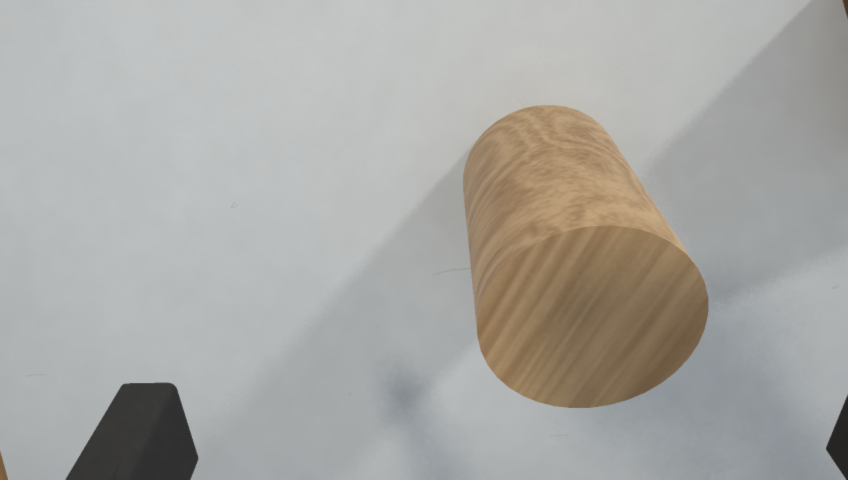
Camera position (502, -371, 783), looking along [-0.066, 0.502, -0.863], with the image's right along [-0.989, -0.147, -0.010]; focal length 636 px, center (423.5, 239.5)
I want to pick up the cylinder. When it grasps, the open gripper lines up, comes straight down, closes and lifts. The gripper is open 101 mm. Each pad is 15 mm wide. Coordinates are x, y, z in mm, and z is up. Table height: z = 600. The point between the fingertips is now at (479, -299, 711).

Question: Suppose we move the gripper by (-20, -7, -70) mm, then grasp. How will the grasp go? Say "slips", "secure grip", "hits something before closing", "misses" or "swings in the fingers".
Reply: secure grip
